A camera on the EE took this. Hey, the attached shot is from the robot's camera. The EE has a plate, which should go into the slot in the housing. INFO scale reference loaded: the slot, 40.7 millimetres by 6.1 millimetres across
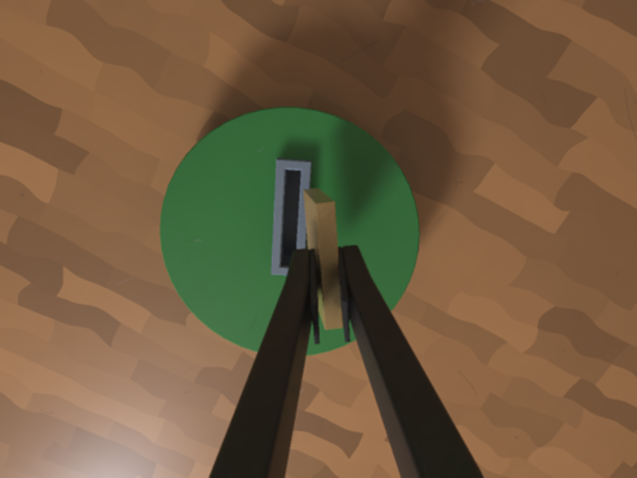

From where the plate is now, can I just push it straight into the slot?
Not yet. Tilt the plate's tail end 7° to the left and 4° toward the bottom of the picture, pivoting on its leading end. Twist it 8° clockwise, as seen from its tail end. Shift the plate 10 mm to the left and 6 mm toward the top of the picture. Then push it straight in.
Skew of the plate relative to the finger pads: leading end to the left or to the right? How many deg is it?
left, 7°
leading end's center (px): (314, 239)
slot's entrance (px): (290, 220)
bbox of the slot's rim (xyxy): [280, 169, 301, 267]
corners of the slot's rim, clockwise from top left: (285, 169), (301, 170), (295, 267), (280, 266)
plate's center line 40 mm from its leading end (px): (329, 267)
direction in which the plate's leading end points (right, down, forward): [-0.12, -0.21, 0.97]
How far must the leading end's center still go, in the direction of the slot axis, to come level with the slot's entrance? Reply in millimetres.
Unclear when looking along the axis: probably 0 to 13 mm. A look from the side would settle it.
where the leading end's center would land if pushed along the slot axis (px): (314, 234)
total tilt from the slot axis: 8°
